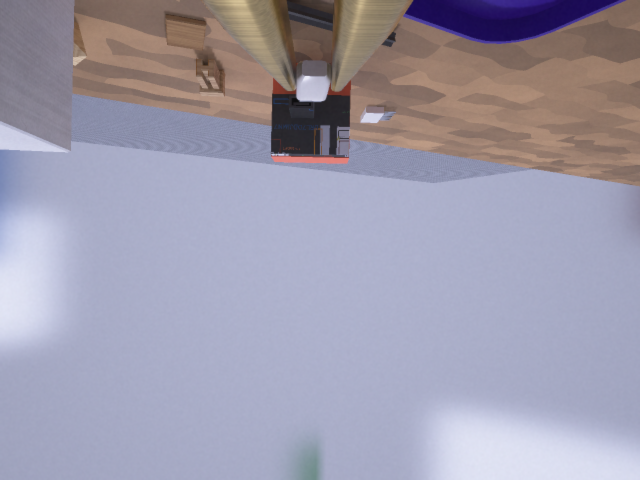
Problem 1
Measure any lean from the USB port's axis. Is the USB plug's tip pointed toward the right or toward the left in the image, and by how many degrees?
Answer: Toward the left, 3°
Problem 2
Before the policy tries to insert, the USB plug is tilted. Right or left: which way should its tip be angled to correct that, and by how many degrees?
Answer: Right, 3 degrees
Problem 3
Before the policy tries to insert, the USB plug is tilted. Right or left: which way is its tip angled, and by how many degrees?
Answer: Left, 3 degrees
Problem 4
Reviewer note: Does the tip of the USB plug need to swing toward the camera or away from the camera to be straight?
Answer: The tip needs to swing 5° toward the camera.
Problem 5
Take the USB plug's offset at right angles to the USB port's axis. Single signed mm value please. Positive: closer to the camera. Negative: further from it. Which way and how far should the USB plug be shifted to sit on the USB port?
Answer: -10.6
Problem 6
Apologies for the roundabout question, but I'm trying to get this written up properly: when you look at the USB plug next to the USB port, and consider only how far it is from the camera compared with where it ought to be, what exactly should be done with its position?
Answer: Move it farther from the camera
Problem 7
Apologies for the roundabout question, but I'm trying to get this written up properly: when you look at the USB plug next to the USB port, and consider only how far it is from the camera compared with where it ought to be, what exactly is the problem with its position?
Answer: It's too close to the camera
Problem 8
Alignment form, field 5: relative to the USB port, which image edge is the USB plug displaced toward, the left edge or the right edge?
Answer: Right edge
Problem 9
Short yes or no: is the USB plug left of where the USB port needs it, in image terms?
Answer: No
